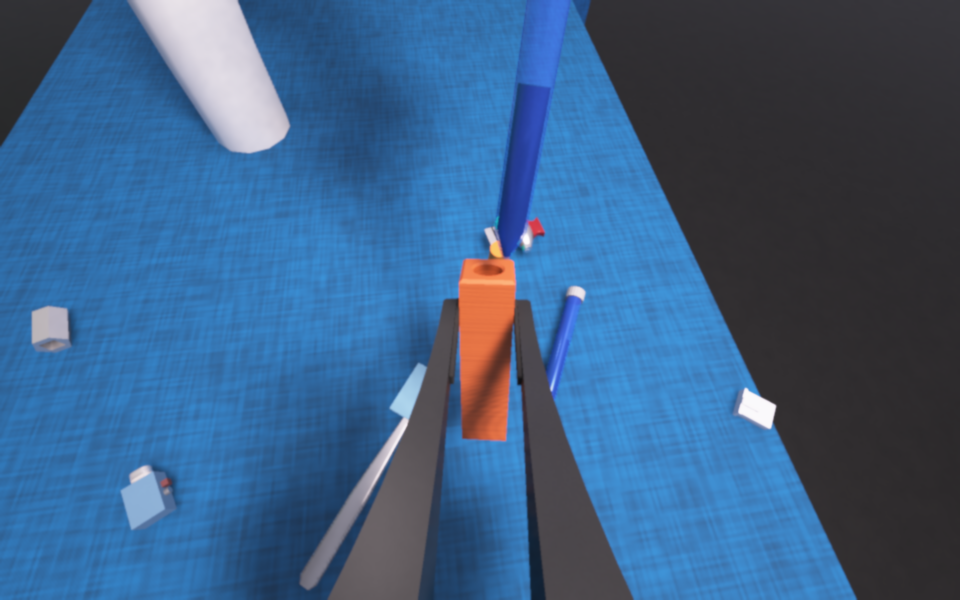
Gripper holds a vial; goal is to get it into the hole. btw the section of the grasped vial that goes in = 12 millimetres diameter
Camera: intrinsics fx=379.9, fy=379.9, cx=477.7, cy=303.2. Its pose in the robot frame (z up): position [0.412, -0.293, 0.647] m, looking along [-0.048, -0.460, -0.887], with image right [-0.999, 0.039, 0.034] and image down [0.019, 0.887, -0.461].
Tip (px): [505, 257]
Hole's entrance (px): [488, 268]
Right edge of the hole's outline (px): [502, 268]
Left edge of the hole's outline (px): [473, 268]
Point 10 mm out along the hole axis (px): [488, 246]
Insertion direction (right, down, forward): [-0.01, 0.87, 0.50]
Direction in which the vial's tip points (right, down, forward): [-0.11, 0.84, 0.53]
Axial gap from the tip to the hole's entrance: 9.1 mm
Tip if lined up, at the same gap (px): [488, 248]
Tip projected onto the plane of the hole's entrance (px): [504, 278]
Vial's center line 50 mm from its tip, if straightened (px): [512, 114]

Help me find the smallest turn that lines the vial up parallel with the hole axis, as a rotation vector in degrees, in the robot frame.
[3, 5, 3]

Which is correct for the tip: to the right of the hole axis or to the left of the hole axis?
Right

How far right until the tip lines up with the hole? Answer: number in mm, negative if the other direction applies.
-7.0

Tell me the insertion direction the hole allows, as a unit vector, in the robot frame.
[0.00, 0.54, -0.84]

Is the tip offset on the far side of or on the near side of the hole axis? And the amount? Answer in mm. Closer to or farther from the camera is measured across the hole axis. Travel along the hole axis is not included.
Near side, 9.5 mm

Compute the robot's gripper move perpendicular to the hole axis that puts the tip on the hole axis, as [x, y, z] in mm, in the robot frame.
[5.9, -8.6, -5.5]

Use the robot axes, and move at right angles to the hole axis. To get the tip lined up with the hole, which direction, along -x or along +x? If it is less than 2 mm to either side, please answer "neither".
+x

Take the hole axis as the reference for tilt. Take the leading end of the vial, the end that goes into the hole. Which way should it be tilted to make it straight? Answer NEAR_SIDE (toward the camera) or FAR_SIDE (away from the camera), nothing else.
NEAR_SIDE

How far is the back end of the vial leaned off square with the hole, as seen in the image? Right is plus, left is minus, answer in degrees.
6.1°

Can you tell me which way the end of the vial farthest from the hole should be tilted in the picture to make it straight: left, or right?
Left
